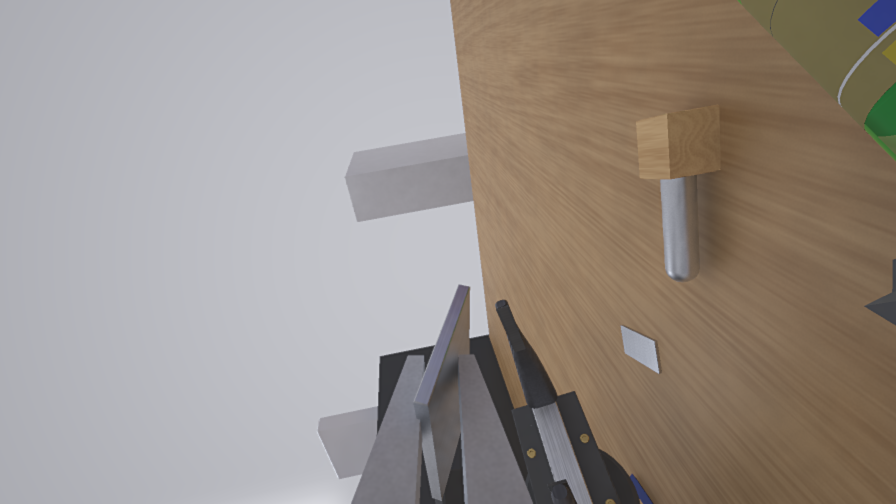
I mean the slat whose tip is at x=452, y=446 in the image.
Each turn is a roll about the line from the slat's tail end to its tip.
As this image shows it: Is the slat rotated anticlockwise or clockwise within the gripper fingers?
Clockwise
